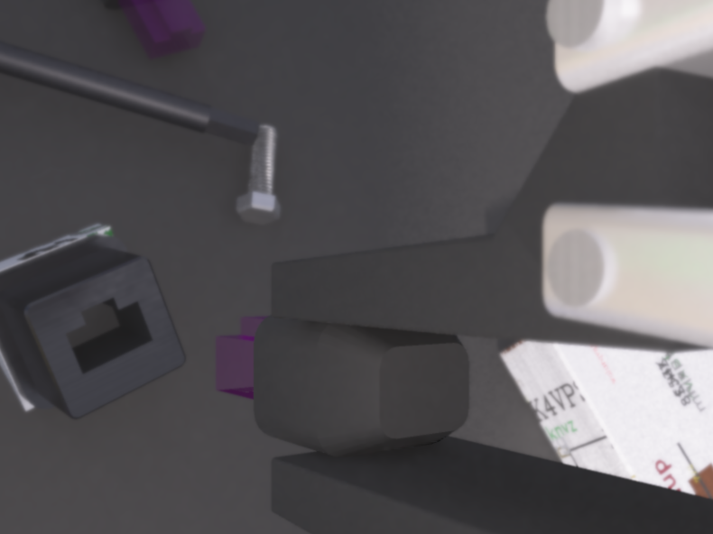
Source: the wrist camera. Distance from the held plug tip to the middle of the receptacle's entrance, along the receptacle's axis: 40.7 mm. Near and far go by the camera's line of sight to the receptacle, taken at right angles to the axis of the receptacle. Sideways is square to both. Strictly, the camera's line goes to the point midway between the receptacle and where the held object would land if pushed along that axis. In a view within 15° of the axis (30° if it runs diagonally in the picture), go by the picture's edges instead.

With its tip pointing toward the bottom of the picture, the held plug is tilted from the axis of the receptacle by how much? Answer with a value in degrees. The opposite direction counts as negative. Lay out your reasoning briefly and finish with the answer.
Tip at (257, 359)
30 mm back along its center line: (398, 384)
If it were straight, that would be at (400, 415)
The difference has a component of 27.4 px toward the top of the picture
At about 10.1 px/mm, that's 27.4 / 10.1 = 2.7 mm
Its tail end leans asin(2.7 / 30) = 5° that way, so its tip points toward the bottom of the picture
So: +5
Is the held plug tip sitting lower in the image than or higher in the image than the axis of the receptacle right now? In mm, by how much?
5.2 mm higher
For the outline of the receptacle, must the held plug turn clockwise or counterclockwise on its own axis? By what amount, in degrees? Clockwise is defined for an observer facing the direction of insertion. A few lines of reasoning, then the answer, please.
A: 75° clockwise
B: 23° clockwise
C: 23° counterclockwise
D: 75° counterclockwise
Across its tip, its midline runs from (257, 394) to (257, 324)
Matched to the receptacle, that would run from (270, 390) to (245, 328)
So it's rolled about 23° clockwise
So: C
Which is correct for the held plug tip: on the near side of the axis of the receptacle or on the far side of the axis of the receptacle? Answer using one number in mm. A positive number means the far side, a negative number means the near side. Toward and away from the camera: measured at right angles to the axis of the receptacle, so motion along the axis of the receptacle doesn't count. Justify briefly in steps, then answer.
Tip at (257, 359), receptacle at (110, 337)
Gap along the axis ≈ 40.7 mm
Pushed straight in, it lands at (136, 312)
Its miss has a component of 12.4 px to the far side
Scale that way ≈ 6.01 px/mm
Offset = 12.4 / 6.01 = 2.1 mm
So: +2.1
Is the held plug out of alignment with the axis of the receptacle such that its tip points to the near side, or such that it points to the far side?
Far side
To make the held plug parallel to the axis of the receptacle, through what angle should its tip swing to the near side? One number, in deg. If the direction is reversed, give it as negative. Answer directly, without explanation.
+3
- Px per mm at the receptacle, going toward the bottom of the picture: 6.5
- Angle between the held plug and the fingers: 0°
